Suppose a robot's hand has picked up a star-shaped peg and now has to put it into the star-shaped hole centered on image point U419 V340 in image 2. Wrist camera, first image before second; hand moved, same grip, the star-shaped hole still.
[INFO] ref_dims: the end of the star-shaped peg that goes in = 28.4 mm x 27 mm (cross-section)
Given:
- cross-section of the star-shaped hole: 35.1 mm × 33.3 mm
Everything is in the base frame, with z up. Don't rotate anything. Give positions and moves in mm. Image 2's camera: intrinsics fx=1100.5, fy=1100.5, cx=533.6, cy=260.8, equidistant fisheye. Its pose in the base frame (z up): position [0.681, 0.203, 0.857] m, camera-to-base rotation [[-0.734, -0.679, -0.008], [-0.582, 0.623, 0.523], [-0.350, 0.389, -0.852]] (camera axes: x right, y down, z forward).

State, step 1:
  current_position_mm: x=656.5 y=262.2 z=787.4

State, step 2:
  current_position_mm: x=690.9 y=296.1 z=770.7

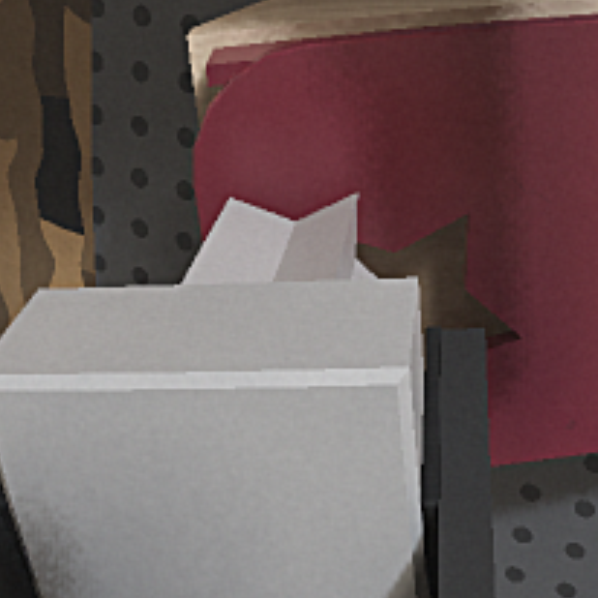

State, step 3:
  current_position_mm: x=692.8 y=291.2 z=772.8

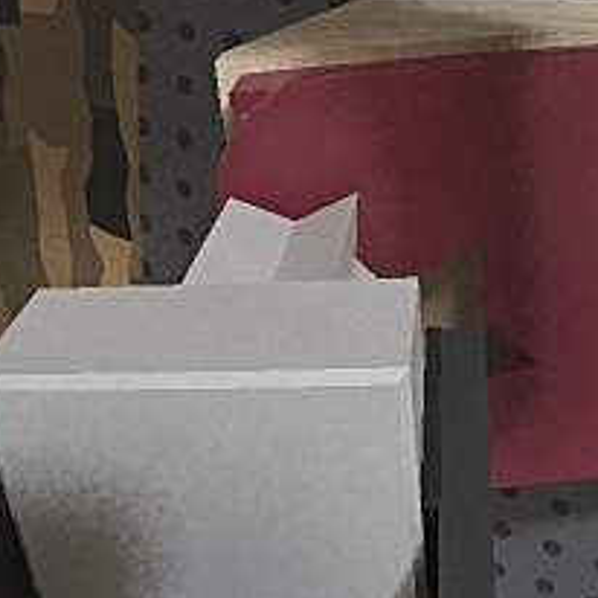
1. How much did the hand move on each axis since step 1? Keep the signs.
x=36.3 y=29.0 z=-14.6
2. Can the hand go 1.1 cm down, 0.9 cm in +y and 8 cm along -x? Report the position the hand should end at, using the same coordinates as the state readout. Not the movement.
x=612.8 y=300.2 z=761.8
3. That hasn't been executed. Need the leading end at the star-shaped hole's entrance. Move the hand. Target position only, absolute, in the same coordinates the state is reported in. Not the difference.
x=675.1 y=294.8 z=760.7
